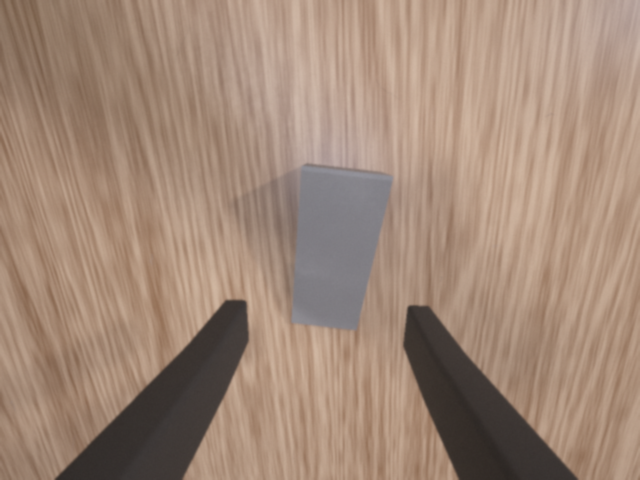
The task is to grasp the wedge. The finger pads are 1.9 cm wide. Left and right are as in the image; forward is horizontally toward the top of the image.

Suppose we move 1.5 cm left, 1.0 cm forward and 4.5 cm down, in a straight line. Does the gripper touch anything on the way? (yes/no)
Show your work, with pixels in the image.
Path of the gripper's tip: [325, 324] to [299, 261]
Height above the table: 5.8 cm to 1.4 cm
After 4.2 cm, a finger hits the wedge at [375, 251].
Answer: yes

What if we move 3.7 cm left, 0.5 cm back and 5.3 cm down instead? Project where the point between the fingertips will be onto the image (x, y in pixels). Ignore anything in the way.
[262, 279]

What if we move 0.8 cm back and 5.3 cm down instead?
[327, 285]

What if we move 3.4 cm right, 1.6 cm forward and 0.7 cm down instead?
[410, 281]
